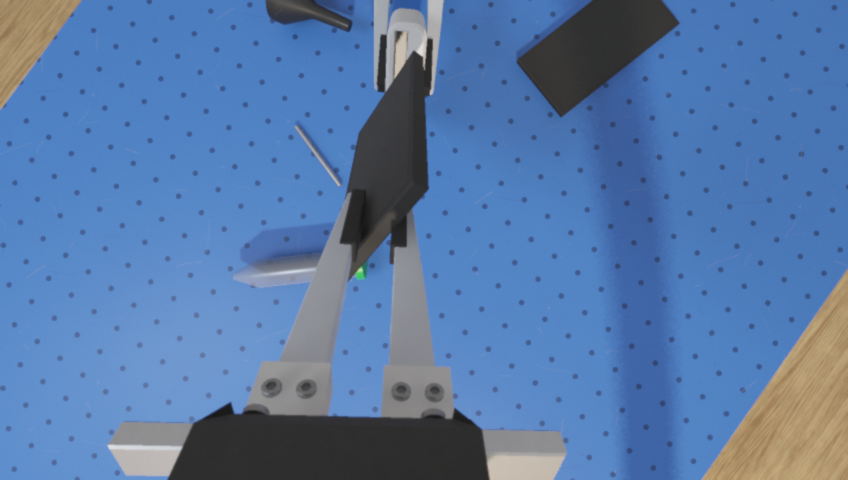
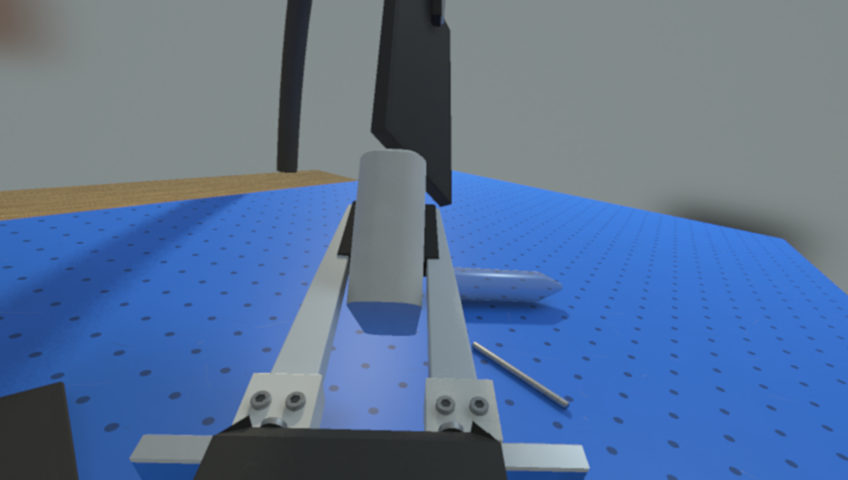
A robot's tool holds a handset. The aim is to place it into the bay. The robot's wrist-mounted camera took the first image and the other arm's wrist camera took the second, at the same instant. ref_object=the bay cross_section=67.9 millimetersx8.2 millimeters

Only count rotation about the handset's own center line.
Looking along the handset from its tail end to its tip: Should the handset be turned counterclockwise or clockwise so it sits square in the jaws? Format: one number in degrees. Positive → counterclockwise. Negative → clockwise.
30
